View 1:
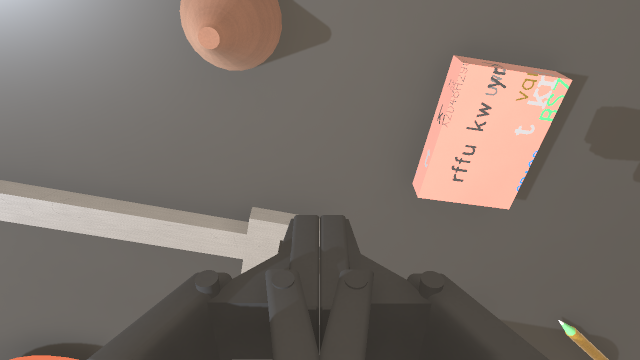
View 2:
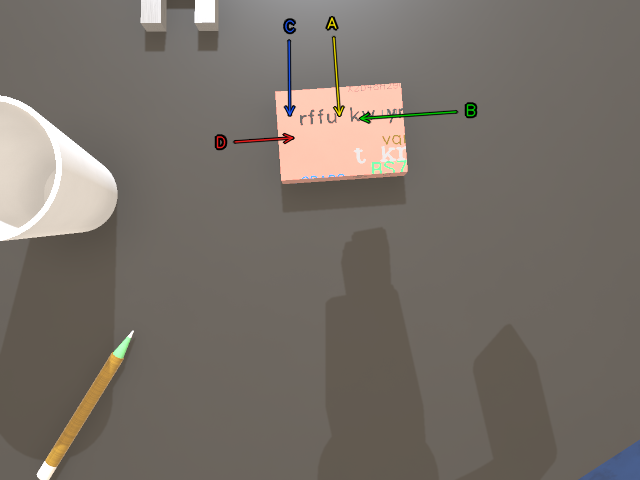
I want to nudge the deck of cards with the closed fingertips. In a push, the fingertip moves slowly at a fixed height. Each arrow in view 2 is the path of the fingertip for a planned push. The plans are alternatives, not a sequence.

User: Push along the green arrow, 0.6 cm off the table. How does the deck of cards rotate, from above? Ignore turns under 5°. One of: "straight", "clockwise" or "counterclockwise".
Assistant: counterclockwise

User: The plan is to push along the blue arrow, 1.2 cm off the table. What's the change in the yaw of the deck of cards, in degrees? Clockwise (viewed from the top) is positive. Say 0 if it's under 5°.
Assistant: -24
